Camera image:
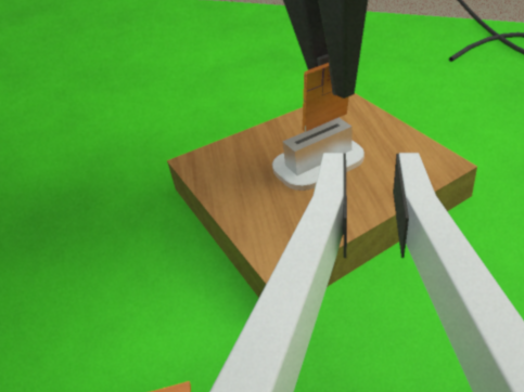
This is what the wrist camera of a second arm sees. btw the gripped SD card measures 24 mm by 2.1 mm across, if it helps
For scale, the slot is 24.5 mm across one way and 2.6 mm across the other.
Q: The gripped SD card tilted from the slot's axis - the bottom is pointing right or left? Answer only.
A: Left
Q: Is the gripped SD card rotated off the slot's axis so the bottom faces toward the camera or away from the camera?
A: Away
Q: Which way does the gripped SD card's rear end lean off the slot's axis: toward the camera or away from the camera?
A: Toward
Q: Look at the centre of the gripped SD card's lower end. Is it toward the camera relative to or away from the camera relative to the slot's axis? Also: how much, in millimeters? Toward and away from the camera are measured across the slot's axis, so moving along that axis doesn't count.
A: 2.3 mm away
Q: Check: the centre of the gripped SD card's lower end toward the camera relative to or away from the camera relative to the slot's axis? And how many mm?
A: 2.3 mm away
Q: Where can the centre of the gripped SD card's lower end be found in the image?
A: [325, 122]
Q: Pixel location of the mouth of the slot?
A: [317, 133]
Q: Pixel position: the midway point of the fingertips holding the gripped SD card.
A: [333, 91]
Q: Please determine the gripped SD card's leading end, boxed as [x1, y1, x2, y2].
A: [302, 111, 346, 132]
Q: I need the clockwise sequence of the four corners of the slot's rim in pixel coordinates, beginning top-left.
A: [294, 142], [337, 123], [340, 125], [297, 144]
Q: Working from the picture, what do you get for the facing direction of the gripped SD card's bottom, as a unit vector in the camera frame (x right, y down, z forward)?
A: [-0.08, 0.70, 0.71]
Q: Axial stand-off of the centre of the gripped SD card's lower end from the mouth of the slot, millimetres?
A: 4.7 mm
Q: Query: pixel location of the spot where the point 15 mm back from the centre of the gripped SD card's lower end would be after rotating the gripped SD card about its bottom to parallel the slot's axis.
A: [323, 93]
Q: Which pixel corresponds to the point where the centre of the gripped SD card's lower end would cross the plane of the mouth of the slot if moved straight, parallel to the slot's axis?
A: [325, 130]
